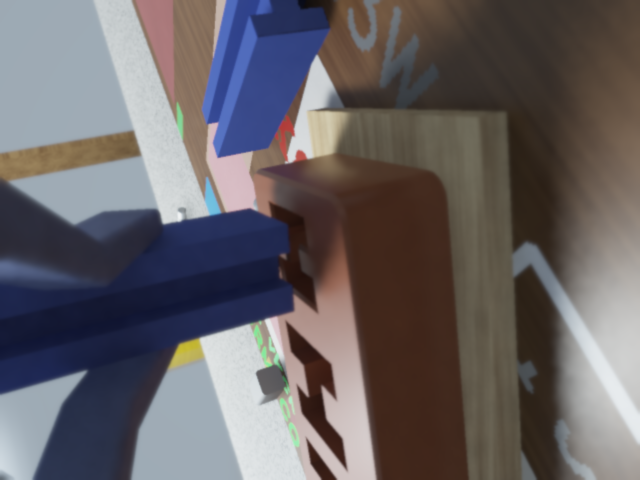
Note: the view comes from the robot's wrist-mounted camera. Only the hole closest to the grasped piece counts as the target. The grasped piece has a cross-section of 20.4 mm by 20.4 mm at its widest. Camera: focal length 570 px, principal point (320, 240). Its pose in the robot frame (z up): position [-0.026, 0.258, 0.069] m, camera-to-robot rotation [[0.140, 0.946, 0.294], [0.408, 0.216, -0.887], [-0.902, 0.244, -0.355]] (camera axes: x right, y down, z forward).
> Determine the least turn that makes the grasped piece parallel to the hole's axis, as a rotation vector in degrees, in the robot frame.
[5, 4, 0]
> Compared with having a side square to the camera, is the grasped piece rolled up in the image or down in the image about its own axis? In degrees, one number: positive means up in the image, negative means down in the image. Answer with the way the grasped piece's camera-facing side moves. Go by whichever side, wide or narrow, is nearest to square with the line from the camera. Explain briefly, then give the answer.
Across its leading end, its midline runs from (268, 215) to (276, 297)
Square to the camera, that would run from (263, 214) to (282, 299)
So it's rolled about 20° down in the image
Answer: -20
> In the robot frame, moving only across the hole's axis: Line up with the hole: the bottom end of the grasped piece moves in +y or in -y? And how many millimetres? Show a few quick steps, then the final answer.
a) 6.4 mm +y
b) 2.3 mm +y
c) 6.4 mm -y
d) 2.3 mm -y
Move down in the image ≈ 0.6 mm, along [0.95, 0.32, 0.00]
Move away from the camera ≈ -2.2 mm, along [0.32, -0.95, 0.00]
y: 0.6 × 0.32 + -2.2 × -0.95 = 2.3 mm
Answer: b
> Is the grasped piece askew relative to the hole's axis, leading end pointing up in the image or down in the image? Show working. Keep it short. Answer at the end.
Leading end at (272, 257)
50 mm back along its center line: (40, 310)
If it were straight, that would be at (44, 319)
The difference has a component of 9.3 px up in the image
At about 5.01 px/mm, that's 9.3 / 5.01 = 1.9 mm
Its back end leans asin(1.9 / 50) = 2° that way, so its leading end points down in the image
Answer: Down
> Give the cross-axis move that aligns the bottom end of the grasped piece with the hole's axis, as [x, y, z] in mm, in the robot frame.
[-0.1, 2.2, 0.0]
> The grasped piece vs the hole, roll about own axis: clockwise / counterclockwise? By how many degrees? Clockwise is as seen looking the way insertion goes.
2 degrees clockwise
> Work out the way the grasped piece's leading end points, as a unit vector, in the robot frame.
[0.07, -0.09, -0.99]
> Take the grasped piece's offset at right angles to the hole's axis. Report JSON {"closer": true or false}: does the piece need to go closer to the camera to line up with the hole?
{"closer": true}
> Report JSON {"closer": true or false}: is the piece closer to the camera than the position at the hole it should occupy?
{"closer": false}
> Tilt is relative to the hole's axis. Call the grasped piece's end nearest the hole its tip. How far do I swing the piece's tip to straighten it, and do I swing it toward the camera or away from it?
6°, toward the camera
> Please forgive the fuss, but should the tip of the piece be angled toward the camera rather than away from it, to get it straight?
Yes
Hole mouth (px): (292, 254)
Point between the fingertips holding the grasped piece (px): (140, 281)
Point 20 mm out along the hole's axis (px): (209, 277)
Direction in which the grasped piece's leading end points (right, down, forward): [0.87, -0.20, 0.45]
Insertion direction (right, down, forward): [0.90, -0.24, 0.36]
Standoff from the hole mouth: 4.1 mm
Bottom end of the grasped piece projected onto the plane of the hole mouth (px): (288, 252)
